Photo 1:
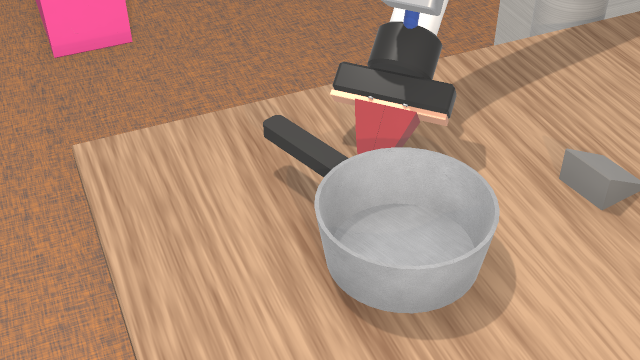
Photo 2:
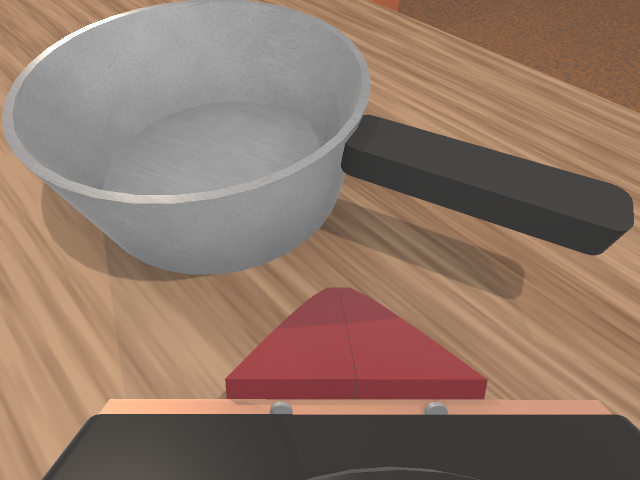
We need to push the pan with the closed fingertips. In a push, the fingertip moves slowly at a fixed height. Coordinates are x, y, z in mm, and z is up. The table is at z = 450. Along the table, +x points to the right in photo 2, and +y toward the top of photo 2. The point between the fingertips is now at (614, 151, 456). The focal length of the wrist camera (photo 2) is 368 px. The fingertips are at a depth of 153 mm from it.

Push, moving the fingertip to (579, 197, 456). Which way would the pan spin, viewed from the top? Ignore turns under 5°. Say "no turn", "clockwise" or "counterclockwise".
no turn

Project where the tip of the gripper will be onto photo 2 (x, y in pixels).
(264, 212)
